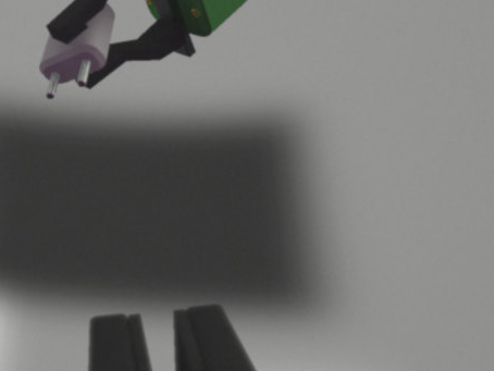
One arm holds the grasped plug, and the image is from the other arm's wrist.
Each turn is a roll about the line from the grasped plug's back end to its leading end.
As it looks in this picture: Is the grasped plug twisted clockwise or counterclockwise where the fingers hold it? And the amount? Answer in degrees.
counterclockwise, 12.0°

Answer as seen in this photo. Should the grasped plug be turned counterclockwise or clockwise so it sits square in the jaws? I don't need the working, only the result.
clockwise

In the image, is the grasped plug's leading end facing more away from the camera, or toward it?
toward

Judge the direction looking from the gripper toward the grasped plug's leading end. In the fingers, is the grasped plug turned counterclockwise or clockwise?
clockwise

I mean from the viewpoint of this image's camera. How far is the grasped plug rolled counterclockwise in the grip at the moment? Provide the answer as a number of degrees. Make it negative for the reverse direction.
12.0
